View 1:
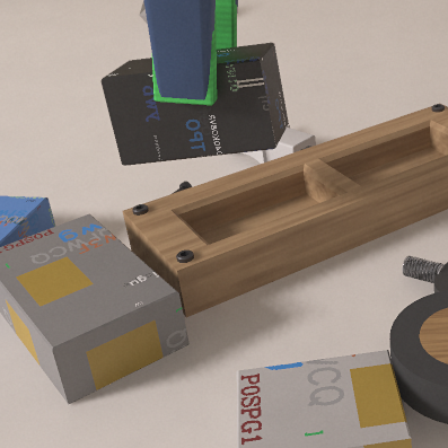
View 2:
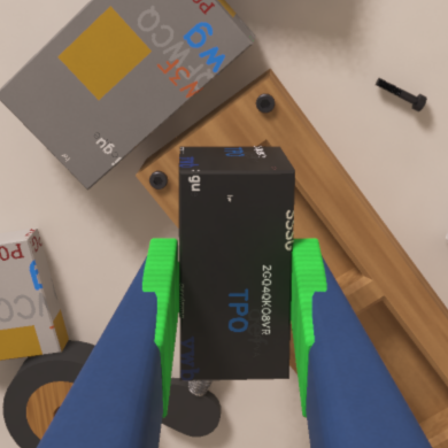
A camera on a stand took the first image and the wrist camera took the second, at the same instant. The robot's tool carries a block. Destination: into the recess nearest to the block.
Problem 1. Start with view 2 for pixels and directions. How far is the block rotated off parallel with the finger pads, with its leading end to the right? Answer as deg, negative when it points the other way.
-3

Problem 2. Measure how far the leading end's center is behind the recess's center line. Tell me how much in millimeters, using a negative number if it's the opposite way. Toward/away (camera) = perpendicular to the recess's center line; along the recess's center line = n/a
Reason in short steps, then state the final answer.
View 2: leading end at (229, 239), recess at (279, 239)
View 1: leading end at (208, 145), recess at (259, 201)
Let g be the gap along the axis, d the offset away from view 2's camera, and s the offset to the right in view 2
s ≈ -15.3 mm
In view 2 it looks 0.6 mm out along the axis: 0.39 g + 0.92 d + 0.08 s = 0.6
In view 1 it looks 22.2 mm out along the axis: 0.88 g - 0.14 d + 0.45 s = 22.2
Solving: g = 31.3 mm, d = -11.3 mm
So: -11.3

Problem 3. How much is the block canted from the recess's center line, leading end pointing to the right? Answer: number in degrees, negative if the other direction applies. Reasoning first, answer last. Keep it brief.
Leading end at (229, 239)
30 mm back along its center line: (235, 278)
If it were straight, that would be at (220, 287)
The difference has a component of 14.5 px to the right
At about 4.06 px/mm, that's 14.5 / 4.06 = 3.6 mm
Its back end leans asin(3.6 / 30) = 7° that way, so its leading end points to the left
So: -7

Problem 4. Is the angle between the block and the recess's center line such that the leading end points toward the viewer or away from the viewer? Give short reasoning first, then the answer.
If it were straight, the block would be seen about 23° from end-on
It's seen about 18° from end-on
Its back end leans 23 - 18 = 5° toward the viewer, so its leading end points away from the viewer
So: away

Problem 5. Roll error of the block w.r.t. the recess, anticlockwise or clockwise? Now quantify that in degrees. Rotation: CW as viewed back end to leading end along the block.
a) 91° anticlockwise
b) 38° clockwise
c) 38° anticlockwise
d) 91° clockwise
b

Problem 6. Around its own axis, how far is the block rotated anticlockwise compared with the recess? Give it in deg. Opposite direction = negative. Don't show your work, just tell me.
-38
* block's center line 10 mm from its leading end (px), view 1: (202, 118)
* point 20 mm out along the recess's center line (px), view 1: (253, 154)
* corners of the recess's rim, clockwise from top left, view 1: (177, 210), (302, 166), (340, 192), (209, 241)
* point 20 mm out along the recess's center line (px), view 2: (279, 264)
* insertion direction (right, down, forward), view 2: [0.07, -0.30, 0.95]
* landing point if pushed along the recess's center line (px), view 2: (236, 202)
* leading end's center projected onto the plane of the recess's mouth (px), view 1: (220, 220)

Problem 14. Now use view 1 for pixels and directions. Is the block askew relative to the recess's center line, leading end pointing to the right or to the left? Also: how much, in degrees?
right, 3°

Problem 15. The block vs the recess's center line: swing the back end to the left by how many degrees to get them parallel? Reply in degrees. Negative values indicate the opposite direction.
-3
